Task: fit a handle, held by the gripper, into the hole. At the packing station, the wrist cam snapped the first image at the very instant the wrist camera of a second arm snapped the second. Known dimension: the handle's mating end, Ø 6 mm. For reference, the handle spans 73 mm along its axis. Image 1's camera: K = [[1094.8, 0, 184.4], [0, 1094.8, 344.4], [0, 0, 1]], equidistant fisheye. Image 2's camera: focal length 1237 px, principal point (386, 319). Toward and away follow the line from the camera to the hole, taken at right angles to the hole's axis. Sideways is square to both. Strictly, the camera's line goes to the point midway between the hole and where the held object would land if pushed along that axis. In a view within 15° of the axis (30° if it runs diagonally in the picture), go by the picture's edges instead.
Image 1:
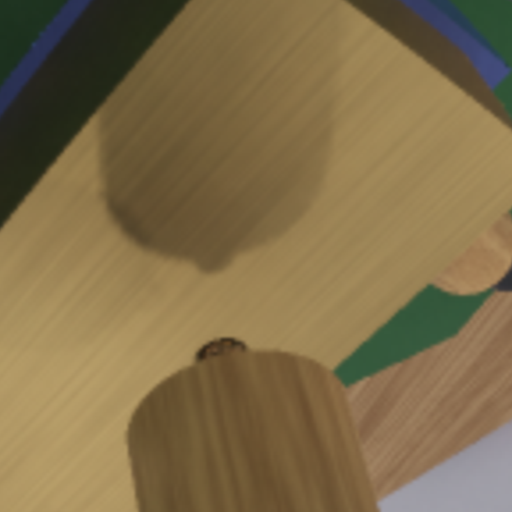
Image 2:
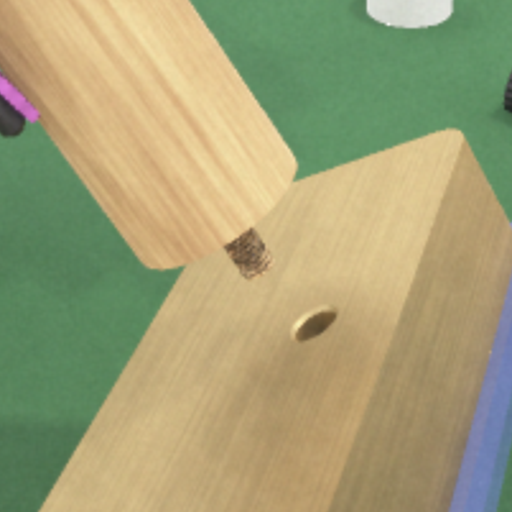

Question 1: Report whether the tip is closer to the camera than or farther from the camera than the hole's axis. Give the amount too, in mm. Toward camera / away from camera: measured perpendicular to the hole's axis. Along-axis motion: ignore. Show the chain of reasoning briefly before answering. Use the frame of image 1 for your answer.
Image 1: tip at (222, 355), hole at (222, 359)
Image 2: tip at (259, 268), hole at (313, 323)
Let g be the gap along the axis, d the offset away from image 1's camera, and s the offset to the right in image 1
s ≈ 0.2 mm
In image 1 it looks -0.4 mm out along the axis: 0.74 g + 0.68 d = -0.4
In image 2 it looks 12.3 mm out along the axis: 0.89 g - 0.44 d + 0.12 s = 12.3
Solving: g = 8.8 mm, d = -10.1 mm
Answer: Closer, 10.1 mm
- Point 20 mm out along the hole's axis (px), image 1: (249, 462)
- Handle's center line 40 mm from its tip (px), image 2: (117, 66)
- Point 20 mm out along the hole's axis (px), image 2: (249, 225)
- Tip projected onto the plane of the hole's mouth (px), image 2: (286, 309)
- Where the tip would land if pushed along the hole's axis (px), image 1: (211, 312)
